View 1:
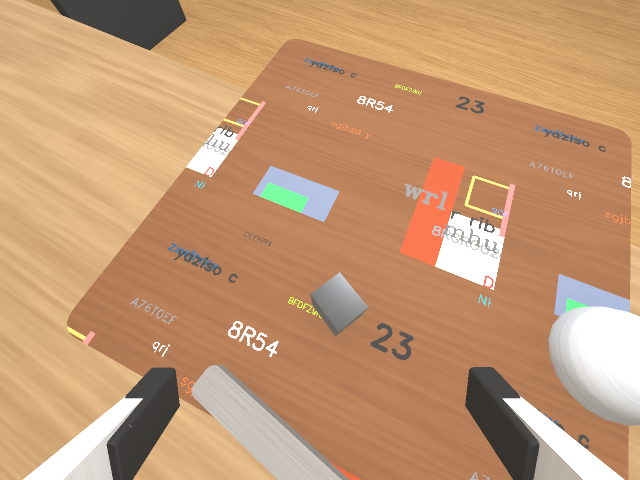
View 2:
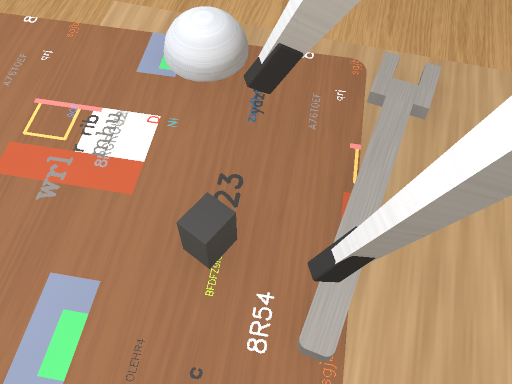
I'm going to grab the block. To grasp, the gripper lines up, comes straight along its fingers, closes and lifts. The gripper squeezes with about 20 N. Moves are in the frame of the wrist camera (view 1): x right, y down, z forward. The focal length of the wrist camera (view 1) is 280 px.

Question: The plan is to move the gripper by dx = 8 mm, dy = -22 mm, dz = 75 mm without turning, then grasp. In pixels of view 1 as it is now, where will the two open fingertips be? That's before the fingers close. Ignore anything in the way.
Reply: (252, 288) and (417, 288)

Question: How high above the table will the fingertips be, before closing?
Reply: 22 mm

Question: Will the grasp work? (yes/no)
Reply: yes

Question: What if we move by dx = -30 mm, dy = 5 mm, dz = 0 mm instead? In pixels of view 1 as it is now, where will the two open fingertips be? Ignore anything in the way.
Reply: (93, 400) and (380, 400)

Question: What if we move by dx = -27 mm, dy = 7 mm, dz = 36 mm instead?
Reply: (160, 362) and (371, 362)

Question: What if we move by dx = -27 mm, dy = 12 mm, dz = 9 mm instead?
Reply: (121, 406) and (385, 406)

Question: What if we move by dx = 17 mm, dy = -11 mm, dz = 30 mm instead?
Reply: (247, 328) and (468, 327)

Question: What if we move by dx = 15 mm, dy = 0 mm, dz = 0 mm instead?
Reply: (220, 387) and (508, 387)
